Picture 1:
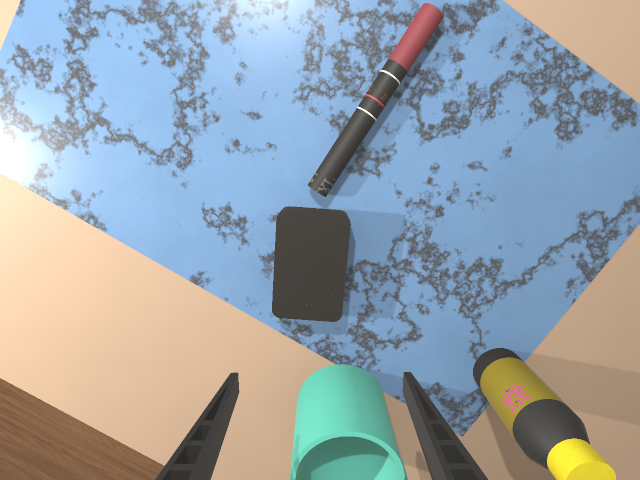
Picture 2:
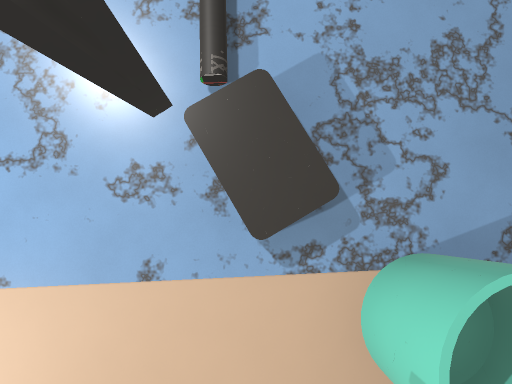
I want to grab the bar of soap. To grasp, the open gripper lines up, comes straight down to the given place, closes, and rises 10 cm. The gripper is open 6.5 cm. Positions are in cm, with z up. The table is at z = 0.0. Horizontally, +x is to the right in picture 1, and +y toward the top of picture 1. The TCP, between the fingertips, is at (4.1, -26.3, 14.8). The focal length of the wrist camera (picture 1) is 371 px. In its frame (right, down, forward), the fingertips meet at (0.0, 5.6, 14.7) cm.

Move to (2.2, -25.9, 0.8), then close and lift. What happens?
A finger hits the bar of soap on the way in.

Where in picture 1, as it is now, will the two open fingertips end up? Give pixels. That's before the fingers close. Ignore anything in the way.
(252, 269) and (337, 268)

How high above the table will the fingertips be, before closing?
0.8 cm

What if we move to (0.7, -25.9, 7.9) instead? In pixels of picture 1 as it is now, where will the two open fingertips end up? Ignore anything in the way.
(204, 305) and (317, 304)

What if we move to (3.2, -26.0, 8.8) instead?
(246, 314) and (363, 313)

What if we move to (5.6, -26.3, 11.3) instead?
(285, 339) and (418, 339)

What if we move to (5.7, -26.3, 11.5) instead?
(287, 341) and (421, 340)
